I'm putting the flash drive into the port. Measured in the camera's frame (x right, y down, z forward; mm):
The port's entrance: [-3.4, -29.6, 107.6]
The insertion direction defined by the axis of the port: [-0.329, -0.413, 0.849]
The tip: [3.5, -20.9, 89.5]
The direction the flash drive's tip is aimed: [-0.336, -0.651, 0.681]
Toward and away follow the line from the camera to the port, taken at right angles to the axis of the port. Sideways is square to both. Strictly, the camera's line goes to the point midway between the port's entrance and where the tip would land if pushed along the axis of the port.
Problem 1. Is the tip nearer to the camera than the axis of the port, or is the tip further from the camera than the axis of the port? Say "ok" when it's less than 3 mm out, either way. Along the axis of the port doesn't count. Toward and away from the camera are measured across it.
ok
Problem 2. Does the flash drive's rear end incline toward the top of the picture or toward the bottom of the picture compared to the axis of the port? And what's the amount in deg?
13 deg down
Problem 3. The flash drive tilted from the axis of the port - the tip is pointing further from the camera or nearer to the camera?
Nearer
